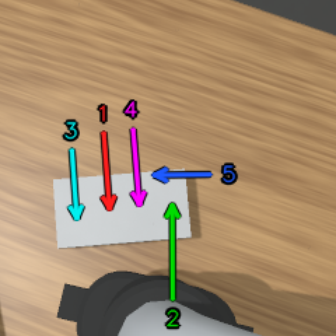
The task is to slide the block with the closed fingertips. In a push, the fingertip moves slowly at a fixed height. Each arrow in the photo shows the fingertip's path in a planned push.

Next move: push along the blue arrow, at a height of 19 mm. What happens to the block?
It slides, and turns counterclockwise by about 15° (seen from above).
